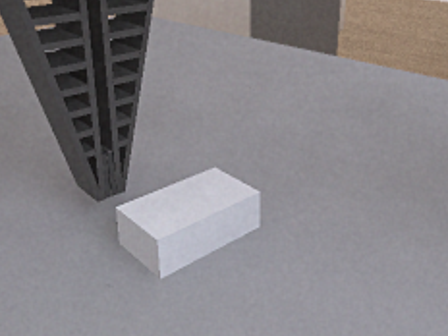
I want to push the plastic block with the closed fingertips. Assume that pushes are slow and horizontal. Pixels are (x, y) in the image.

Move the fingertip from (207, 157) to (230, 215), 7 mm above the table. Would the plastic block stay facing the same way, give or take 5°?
No.
